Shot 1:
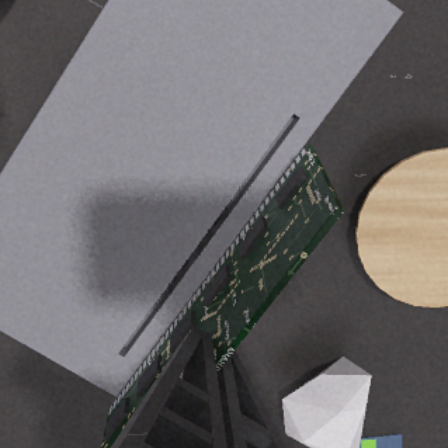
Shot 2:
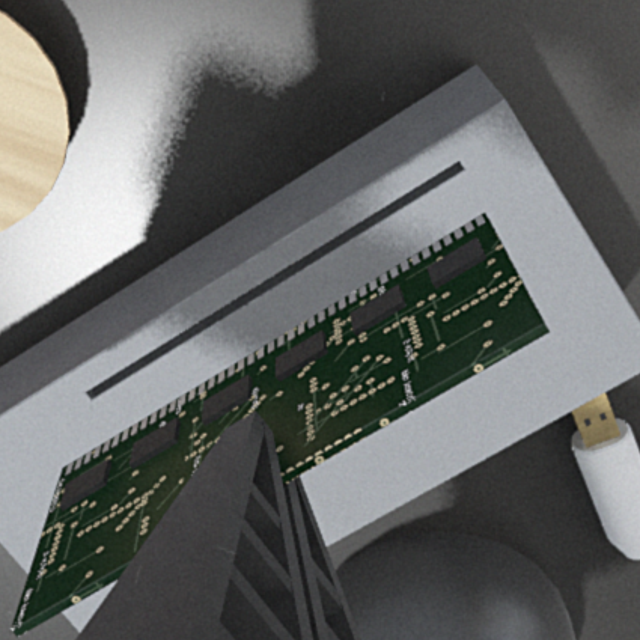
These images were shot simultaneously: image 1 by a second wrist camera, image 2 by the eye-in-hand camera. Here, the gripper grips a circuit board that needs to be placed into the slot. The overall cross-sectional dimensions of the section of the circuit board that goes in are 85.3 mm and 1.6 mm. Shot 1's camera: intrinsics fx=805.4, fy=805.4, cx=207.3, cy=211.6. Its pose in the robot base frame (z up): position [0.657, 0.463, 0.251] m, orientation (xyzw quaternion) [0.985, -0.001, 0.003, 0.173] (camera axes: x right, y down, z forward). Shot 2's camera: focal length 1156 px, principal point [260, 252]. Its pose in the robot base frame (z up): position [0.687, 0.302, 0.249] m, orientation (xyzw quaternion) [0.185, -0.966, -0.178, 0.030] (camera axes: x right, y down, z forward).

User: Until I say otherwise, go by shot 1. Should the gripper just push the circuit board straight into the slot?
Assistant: Yes. It's lined up and straight, so slide it straight in.
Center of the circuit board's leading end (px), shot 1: [204, 285]
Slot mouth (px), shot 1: [204, 242]
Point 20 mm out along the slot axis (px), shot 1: [204, 272]
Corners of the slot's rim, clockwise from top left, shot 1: [290, 119], [296, 123], [126, 353], [121, 350]
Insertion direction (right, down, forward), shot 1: [-0.01, -0.34, 0.94]
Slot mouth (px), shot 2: [267, 285]
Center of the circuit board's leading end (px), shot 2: [266, 348]
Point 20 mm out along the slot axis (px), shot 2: [267, 329]
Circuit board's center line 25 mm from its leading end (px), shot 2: [266, 421]
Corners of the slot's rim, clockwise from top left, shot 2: [91, 388], [451, 165], [457, 174], [98, 396]
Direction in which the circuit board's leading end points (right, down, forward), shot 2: [0.01, -0.35, 0.93]
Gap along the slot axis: 27.8 mm
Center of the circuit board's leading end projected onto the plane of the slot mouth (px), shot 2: [267, 285]
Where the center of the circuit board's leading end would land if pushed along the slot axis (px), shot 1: [204, 242]
